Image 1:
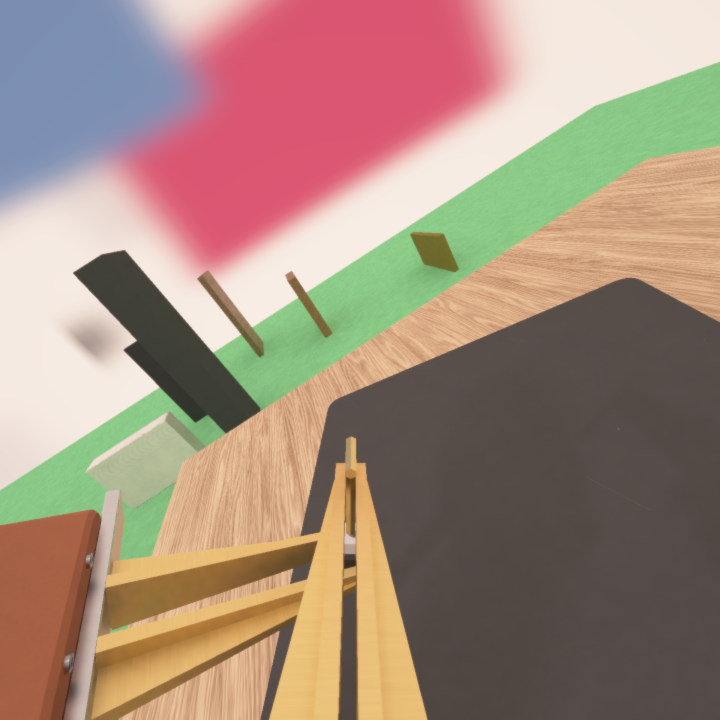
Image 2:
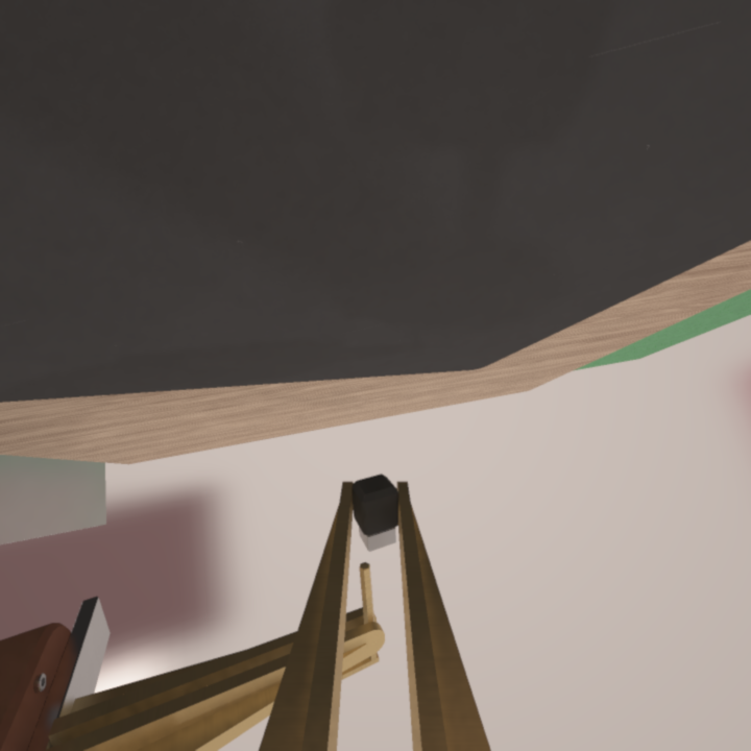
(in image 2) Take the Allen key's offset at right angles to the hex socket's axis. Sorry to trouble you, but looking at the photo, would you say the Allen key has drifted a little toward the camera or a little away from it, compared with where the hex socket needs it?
toward
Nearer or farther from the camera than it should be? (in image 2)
nearer
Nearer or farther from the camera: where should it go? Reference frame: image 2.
farther
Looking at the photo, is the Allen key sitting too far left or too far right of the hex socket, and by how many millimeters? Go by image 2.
Too far left, 6 mm
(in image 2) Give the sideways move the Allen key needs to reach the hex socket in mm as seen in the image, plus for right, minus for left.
+6 mm
